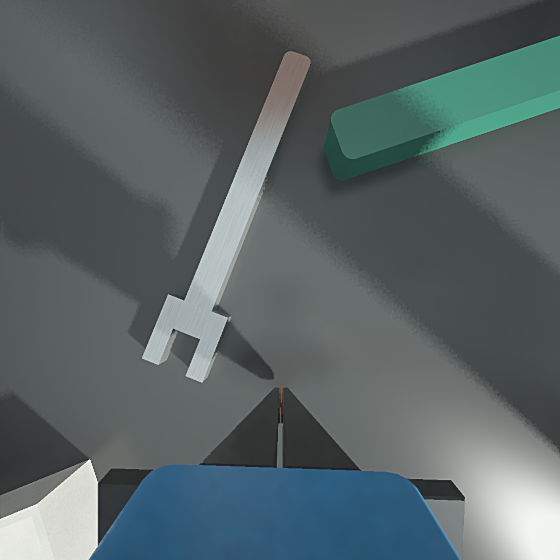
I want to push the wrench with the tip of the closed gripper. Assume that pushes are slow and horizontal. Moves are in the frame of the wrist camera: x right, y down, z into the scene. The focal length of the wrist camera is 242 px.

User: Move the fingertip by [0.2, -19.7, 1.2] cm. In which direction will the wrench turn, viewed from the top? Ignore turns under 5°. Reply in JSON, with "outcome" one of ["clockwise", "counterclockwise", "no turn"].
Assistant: {"outcome": "counterclockwise"}

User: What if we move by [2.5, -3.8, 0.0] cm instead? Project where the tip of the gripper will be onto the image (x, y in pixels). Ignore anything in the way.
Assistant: [325, 323]
